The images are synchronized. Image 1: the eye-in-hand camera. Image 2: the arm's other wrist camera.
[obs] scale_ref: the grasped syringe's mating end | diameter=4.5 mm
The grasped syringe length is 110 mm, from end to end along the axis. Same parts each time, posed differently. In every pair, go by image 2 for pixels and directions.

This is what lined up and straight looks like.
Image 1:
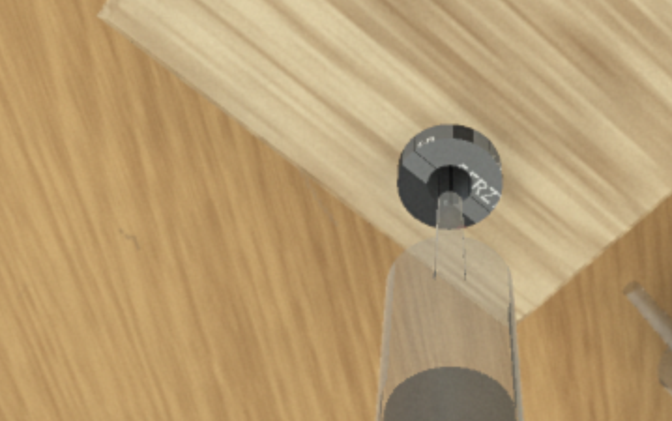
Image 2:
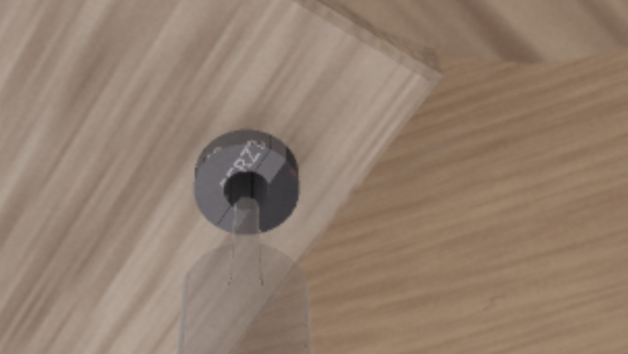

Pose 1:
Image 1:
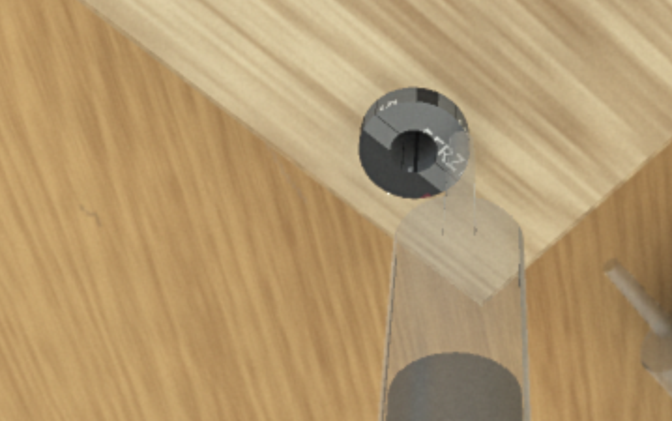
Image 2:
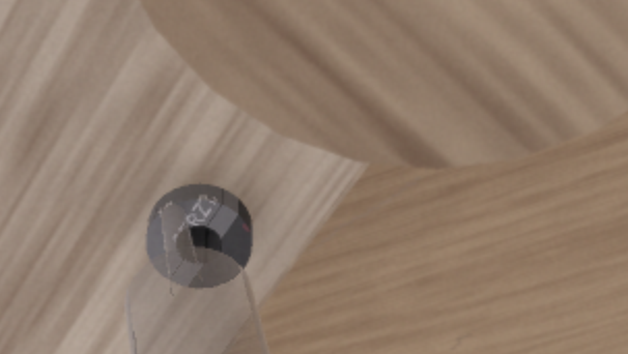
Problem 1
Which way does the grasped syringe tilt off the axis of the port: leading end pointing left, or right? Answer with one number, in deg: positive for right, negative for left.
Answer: -8.7
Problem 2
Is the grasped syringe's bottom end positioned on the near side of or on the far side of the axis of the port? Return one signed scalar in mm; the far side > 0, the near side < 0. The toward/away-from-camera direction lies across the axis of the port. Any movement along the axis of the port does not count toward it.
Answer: -6.0

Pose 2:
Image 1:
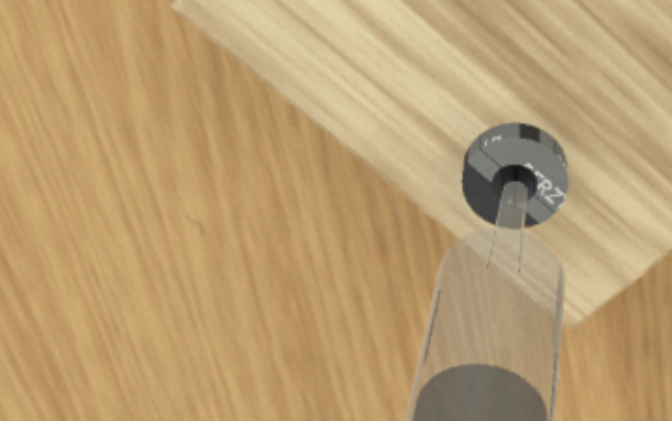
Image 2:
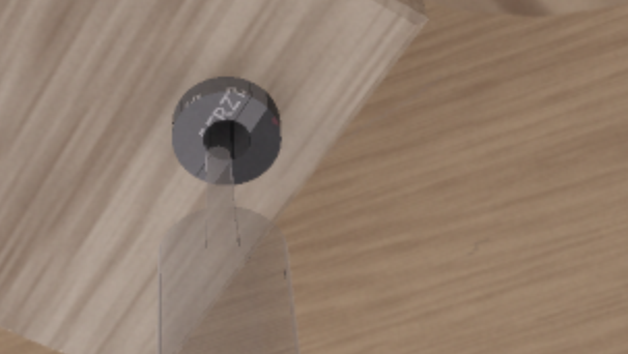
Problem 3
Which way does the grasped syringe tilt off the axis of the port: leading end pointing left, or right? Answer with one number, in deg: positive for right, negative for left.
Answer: -1.7
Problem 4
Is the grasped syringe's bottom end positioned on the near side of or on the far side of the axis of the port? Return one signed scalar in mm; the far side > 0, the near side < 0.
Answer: 0.2
